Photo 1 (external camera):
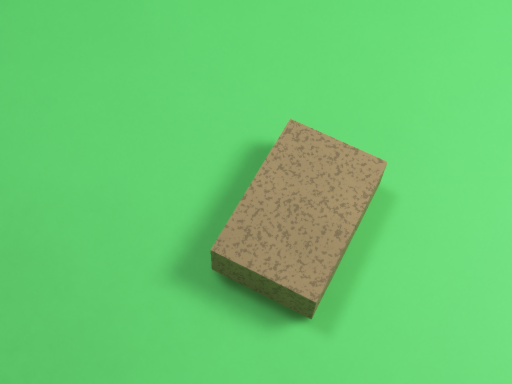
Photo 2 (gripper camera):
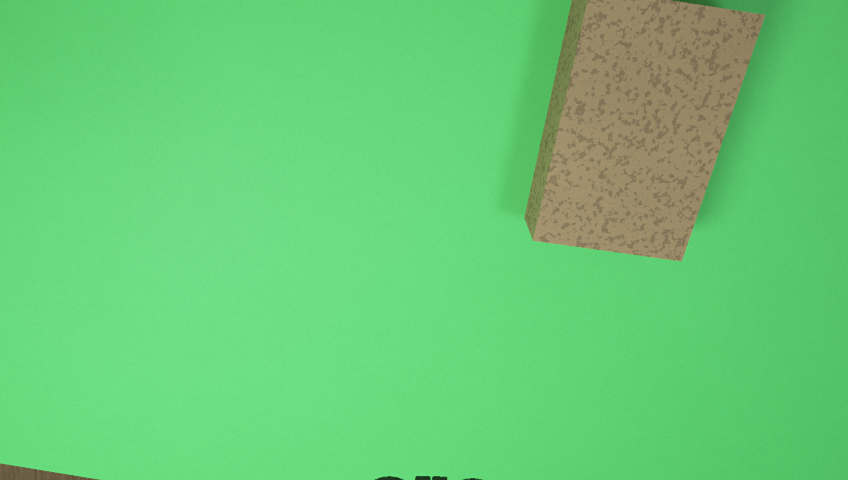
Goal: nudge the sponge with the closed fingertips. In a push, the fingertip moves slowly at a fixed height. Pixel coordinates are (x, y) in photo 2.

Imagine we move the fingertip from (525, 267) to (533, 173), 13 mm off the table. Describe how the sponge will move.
It slides, and turns clockwise by about 15° (seen from above).
